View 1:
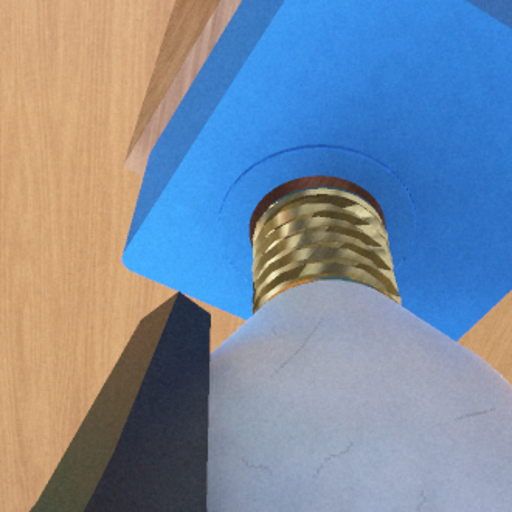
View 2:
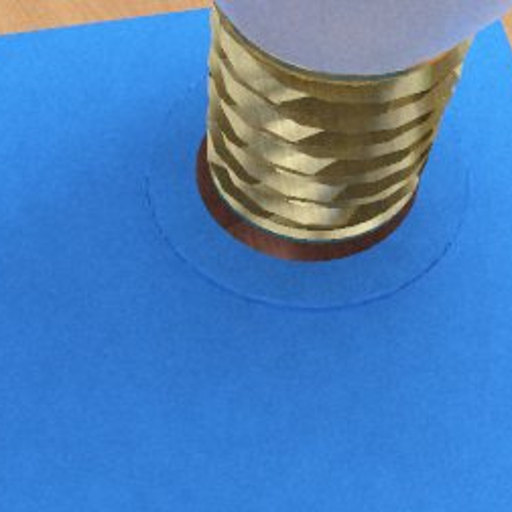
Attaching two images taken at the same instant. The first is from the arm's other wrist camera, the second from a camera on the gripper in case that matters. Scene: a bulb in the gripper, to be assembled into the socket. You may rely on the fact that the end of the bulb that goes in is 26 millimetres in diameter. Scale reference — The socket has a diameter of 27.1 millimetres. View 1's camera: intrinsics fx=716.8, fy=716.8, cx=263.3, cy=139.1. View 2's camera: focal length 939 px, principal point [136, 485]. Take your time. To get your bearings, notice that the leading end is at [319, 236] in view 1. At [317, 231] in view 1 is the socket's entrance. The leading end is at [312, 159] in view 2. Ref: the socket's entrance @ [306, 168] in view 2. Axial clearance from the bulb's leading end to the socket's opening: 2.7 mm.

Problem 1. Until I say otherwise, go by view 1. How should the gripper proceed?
Move the bulb 0.9 mm farther from the camera. Then push it straight in.
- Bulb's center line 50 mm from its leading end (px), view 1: [339, 476]
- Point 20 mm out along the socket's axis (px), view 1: [323, 305]
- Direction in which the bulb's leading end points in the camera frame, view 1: [0.01, -0.53, 0.85]
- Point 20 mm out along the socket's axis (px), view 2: [332, 35]
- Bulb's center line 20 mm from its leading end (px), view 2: [340, 20]
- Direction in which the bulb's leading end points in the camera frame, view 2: [0.04, 0.37, 0.93]
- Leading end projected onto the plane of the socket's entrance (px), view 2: [309, 175]
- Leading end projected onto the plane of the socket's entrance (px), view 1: [318, 227]
